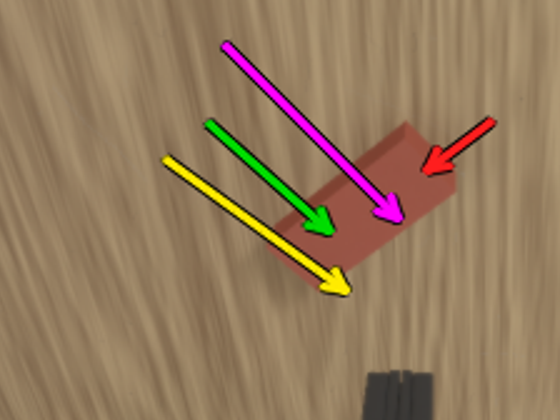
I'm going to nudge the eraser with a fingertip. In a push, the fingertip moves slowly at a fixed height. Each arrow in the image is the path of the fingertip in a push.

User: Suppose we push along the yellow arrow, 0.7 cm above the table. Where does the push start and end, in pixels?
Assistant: From (166, 160) to (345, 290)

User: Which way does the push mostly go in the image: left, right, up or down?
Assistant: right

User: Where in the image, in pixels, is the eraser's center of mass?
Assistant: (361, 209)

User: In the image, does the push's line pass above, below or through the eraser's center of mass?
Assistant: Below it

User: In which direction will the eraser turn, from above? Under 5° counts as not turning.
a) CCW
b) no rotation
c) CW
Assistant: a
